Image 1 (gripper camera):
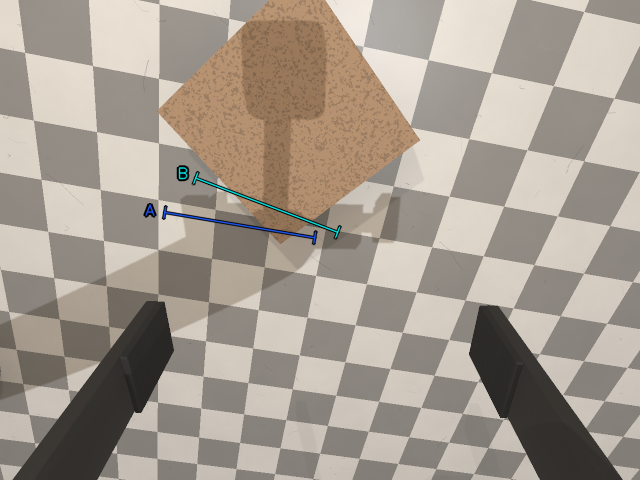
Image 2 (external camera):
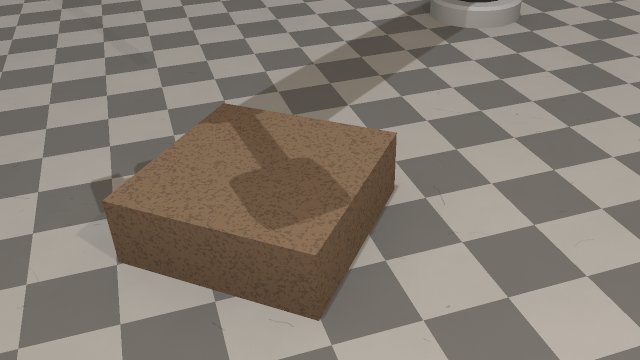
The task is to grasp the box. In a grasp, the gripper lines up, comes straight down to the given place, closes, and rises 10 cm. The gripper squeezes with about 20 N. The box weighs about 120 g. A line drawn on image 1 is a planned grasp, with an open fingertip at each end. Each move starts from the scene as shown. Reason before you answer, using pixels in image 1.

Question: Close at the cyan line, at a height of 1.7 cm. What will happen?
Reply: Open fingertips: (195, 178) and (337, 232)
Way in: clear.
The fingers overlap it by 2.1 cm from their tips.
They meet a corner or a slope.
That's too steep for friction to hold.
Answer: It slips out as the fingers close.

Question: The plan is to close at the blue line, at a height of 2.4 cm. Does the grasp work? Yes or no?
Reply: Open fingertips: (164, 212) and (314, 237)
Way in: clear.
The fingers overlap it by 1.5 cm from their tips.
They meet a corner or a slope.
That's too steep for friction to hold.
Answer: No
